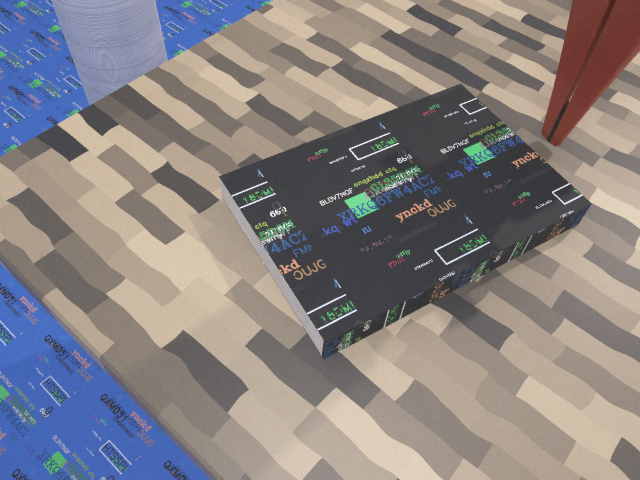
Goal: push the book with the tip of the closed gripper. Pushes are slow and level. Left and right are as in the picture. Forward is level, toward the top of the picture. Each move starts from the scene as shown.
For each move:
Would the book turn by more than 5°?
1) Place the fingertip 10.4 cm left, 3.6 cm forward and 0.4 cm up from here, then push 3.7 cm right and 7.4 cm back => Yes
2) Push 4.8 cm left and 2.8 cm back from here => No
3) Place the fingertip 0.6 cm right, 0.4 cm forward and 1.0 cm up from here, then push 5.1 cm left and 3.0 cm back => No
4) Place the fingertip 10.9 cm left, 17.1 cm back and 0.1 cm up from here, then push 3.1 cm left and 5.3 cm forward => Yes
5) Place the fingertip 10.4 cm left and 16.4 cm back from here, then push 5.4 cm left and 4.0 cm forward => Yes
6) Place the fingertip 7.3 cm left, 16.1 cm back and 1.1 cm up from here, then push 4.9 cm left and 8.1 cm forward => Yes
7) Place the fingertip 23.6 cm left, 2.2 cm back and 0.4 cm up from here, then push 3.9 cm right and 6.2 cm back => Yes
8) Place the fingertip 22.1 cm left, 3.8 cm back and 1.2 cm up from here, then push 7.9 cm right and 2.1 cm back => Yes
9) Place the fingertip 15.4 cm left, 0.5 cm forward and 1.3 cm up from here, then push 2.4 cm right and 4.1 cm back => No
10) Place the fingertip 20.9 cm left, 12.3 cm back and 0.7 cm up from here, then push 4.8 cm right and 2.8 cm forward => No
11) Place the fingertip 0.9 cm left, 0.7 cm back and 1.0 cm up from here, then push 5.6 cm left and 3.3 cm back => No
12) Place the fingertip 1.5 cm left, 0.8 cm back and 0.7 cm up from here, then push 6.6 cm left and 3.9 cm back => No
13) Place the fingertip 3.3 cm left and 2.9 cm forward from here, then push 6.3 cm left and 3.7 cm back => Yes
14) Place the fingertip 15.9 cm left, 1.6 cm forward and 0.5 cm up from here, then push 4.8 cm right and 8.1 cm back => No
